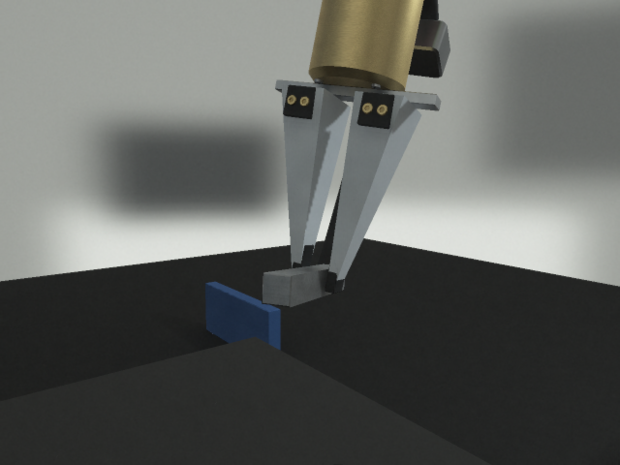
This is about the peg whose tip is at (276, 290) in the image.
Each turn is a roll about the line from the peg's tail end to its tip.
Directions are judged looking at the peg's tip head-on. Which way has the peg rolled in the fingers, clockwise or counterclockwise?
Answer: counterclockwise
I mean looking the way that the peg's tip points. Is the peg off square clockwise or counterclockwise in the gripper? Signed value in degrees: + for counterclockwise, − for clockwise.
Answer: -9
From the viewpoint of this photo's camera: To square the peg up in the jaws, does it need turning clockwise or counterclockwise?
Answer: clockwise
